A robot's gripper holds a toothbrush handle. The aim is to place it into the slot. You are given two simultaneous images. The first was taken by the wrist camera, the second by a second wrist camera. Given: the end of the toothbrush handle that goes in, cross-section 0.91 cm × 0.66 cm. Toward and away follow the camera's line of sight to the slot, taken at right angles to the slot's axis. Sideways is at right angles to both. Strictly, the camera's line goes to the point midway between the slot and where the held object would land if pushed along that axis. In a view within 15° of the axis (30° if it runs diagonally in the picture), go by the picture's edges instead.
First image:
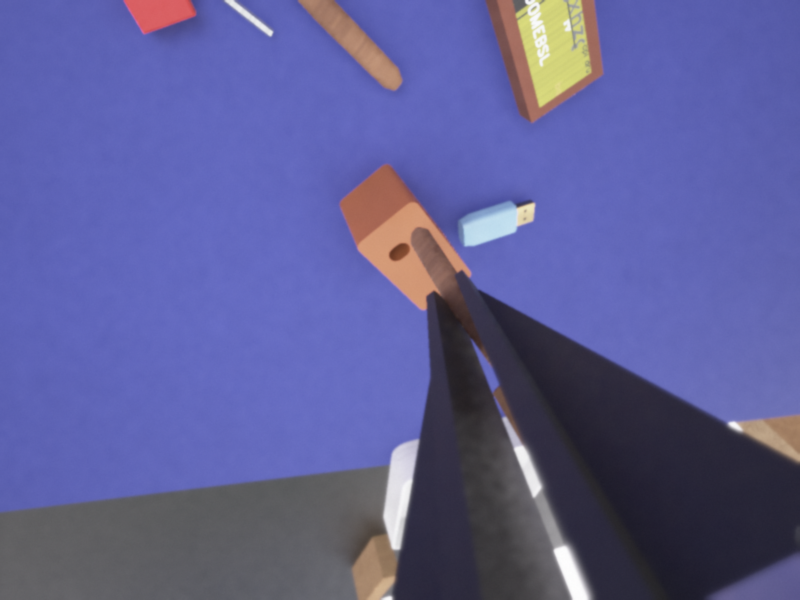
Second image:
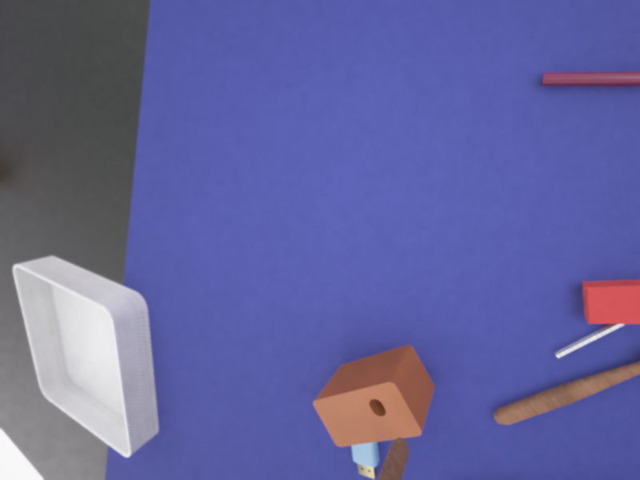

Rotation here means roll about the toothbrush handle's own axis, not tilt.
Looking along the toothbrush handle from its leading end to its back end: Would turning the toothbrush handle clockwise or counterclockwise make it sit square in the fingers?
Counterclockwise

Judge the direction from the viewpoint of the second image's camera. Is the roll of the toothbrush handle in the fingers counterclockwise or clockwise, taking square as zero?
Counterclockwise

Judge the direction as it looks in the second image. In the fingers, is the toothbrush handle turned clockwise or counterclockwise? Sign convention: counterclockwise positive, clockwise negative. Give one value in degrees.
16
